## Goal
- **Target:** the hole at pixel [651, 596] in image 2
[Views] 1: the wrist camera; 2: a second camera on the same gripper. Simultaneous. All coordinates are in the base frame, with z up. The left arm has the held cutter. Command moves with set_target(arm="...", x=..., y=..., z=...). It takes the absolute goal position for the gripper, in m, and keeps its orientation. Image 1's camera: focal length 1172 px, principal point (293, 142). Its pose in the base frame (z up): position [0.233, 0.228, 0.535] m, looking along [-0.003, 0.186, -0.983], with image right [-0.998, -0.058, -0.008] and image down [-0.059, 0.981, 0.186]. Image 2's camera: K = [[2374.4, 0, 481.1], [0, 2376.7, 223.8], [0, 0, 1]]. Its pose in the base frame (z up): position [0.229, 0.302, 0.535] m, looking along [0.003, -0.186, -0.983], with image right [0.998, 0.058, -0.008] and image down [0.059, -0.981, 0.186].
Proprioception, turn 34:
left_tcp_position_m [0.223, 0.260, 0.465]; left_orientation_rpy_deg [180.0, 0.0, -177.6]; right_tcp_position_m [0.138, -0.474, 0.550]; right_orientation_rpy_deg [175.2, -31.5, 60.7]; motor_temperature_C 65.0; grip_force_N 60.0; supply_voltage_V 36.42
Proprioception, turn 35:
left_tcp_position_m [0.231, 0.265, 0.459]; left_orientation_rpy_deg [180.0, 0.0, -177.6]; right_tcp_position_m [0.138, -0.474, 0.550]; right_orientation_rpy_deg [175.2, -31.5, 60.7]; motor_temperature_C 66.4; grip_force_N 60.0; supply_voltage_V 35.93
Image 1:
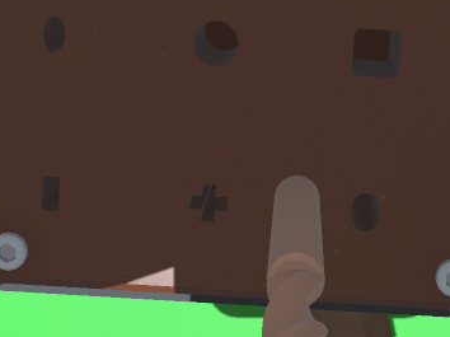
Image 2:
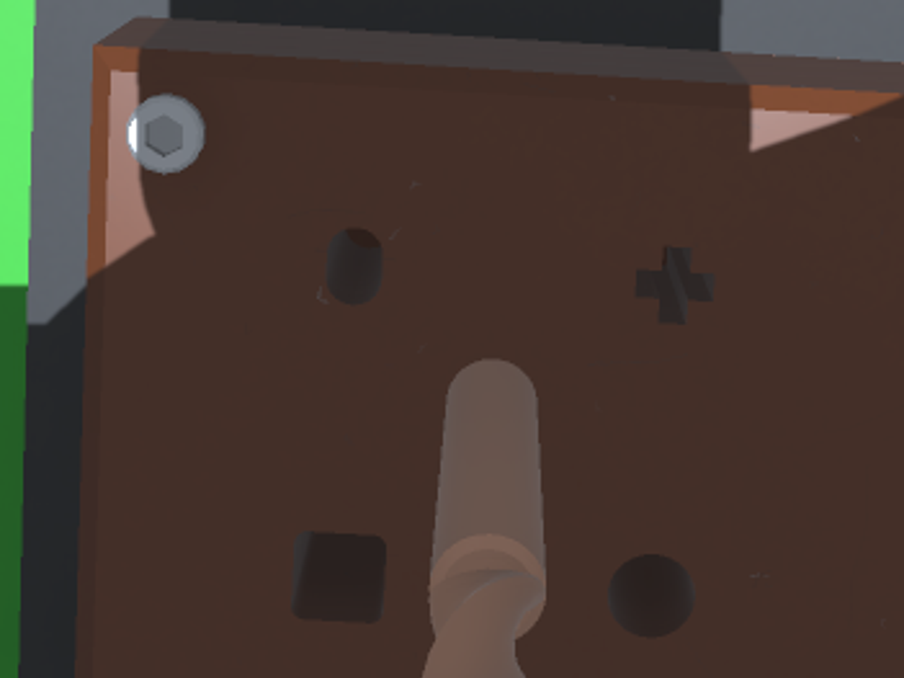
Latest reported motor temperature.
66.4 C
